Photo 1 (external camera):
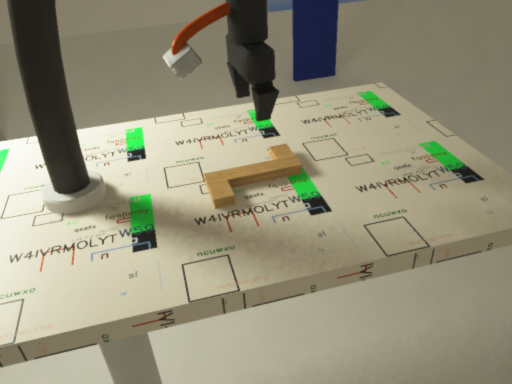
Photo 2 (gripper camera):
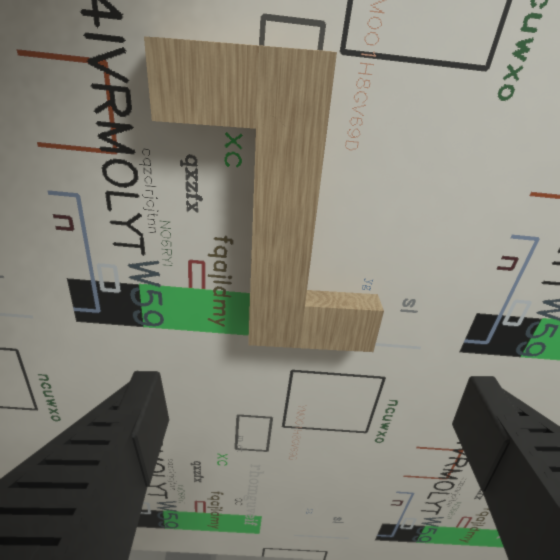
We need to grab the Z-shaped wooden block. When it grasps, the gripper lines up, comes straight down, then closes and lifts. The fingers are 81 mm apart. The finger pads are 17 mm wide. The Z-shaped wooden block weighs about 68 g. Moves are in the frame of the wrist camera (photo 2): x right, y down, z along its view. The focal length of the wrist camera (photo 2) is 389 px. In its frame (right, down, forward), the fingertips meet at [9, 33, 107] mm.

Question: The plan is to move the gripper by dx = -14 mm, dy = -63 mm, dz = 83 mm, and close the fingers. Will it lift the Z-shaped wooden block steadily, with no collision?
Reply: Yes

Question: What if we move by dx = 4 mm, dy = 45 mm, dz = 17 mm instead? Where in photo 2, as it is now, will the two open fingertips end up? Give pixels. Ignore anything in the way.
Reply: [192, 523] and [447, 526]

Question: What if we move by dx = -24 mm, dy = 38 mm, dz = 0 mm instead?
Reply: [76, 534] and [370, 538]

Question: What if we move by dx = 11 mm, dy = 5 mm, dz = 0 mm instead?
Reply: [205, 415] and [499, 419]
